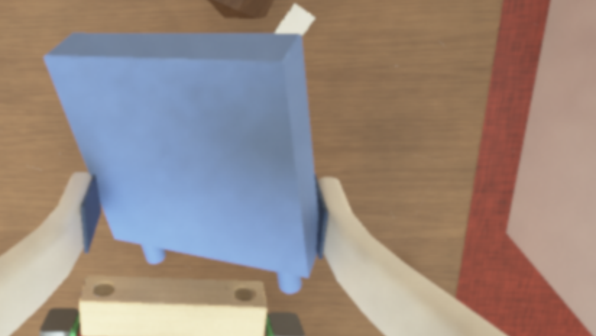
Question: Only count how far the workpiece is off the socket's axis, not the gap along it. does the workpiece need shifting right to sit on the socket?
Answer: no
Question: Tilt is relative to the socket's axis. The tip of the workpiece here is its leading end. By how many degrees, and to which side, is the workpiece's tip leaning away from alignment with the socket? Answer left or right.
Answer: 12.9 degrees, right
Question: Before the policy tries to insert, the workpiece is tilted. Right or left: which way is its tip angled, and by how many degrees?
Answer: Right, 12.9 degrees
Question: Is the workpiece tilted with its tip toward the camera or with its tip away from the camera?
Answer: It's tilted 11.7° with its tip away from the camera.
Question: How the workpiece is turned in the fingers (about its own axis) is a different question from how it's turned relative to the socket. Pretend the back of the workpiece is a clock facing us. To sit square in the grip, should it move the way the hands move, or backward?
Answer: It should move backward, 22.8°.
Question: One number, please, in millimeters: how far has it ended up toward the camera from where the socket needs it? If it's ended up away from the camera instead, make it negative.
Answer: +2 mm
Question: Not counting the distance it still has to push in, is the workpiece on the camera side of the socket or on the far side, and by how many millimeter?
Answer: On the camera side, 2 mm.
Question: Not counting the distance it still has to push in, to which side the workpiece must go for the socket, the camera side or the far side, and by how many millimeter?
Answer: To the far side, 2 mm.
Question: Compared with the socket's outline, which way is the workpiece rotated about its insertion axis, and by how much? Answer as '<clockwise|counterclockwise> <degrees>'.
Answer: clockwise 25.2
